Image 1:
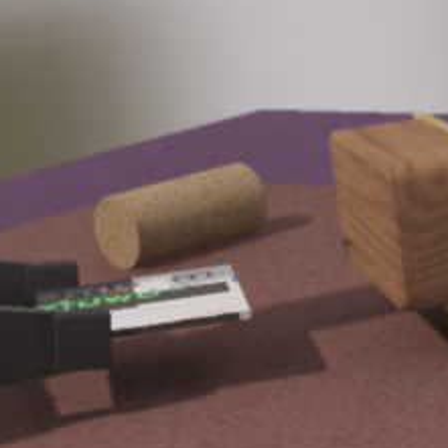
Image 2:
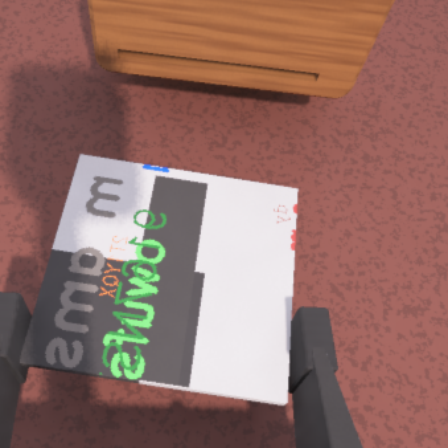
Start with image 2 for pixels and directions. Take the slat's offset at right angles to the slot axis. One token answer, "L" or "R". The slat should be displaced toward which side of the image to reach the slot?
R
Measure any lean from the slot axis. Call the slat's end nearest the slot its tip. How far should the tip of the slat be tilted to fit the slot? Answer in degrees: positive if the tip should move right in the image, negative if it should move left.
-3°
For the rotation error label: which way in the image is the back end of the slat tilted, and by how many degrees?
Left, 3°
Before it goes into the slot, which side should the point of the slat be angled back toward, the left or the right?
It should be angled back toward the left.
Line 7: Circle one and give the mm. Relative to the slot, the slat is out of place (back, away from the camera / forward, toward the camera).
Back, away from the camera, 4.5 mm
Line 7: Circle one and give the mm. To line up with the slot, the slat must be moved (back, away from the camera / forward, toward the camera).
Forward, toward the camera, 4.5 mm
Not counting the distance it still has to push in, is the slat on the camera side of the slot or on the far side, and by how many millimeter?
On the far side, 4.5 mm.
